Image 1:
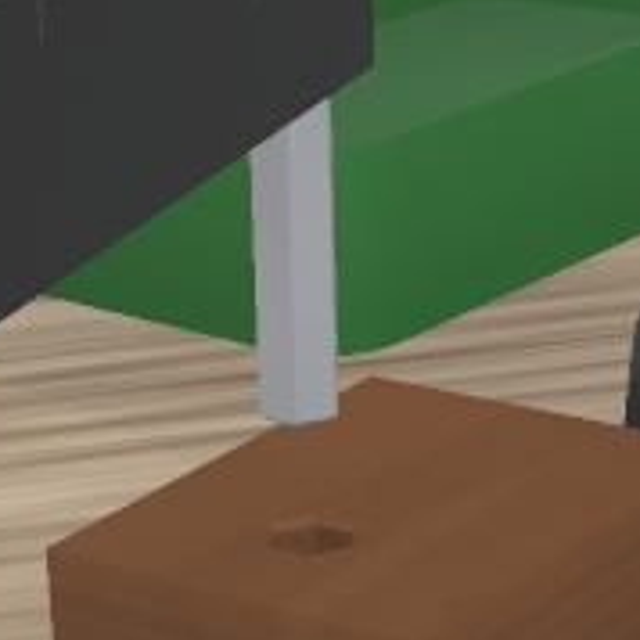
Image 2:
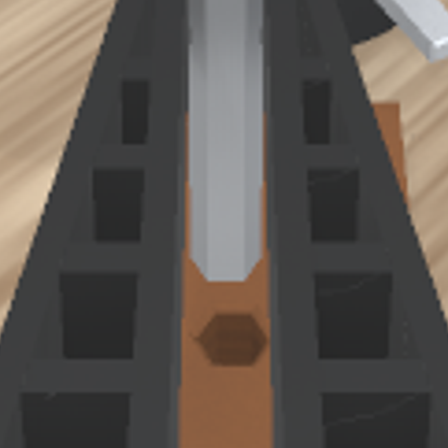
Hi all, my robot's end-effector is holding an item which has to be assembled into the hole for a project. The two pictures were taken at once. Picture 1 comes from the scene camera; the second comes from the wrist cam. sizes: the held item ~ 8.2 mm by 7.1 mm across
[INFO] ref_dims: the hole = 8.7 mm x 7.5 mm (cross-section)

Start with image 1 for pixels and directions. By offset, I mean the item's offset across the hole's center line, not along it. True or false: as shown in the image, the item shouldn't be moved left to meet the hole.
True
